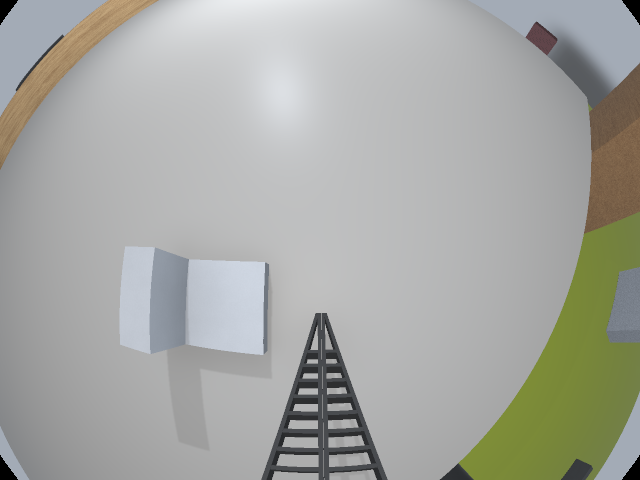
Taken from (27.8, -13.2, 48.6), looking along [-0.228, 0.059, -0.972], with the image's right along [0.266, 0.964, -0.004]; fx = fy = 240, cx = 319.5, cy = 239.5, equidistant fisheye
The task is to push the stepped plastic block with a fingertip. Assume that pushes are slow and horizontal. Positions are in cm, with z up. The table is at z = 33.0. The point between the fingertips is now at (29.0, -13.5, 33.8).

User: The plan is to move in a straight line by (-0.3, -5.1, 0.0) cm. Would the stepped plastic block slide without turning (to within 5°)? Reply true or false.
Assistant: false

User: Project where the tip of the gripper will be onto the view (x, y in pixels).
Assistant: (241, 330)

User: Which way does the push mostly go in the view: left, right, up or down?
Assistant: left

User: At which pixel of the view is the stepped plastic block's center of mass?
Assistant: (181, 302)
